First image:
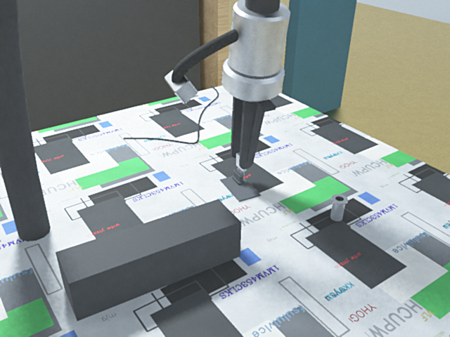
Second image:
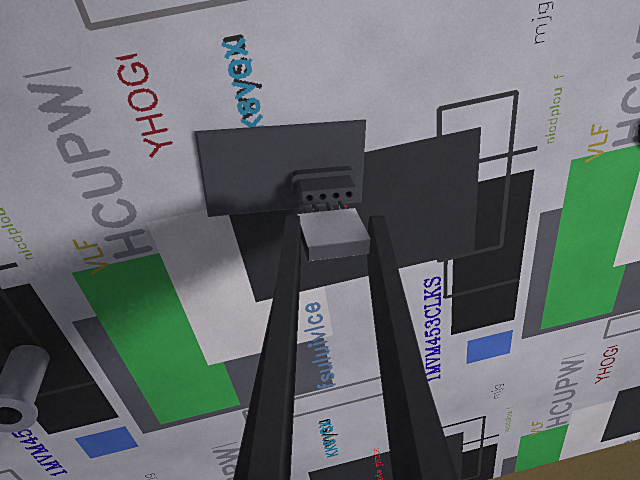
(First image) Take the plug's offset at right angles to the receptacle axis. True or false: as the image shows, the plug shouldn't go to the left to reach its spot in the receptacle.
False

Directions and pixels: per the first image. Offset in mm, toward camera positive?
1 mm
